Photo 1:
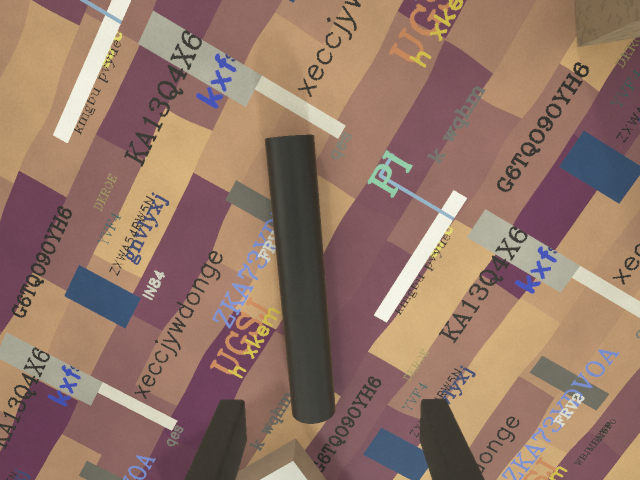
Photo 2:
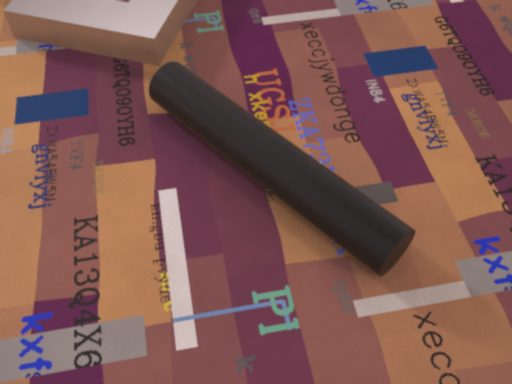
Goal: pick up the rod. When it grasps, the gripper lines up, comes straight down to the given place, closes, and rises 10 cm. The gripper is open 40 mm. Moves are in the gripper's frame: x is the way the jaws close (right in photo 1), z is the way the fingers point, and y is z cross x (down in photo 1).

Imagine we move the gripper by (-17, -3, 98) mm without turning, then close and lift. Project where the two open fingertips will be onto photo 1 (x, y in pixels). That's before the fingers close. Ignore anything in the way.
(250, 284) and (337, 283)

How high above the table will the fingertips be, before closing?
19 mm

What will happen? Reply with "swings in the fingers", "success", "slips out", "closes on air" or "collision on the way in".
slips out
